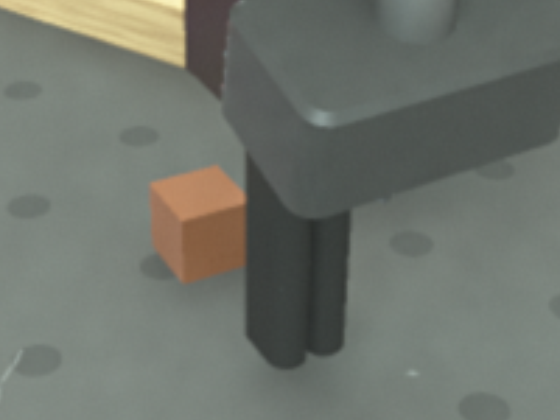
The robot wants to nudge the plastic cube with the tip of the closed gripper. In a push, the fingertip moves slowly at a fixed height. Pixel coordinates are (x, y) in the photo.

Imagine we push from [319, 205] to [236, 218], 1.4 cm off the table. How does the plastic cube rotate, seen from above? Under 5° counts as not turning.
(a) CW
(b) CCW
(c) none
a
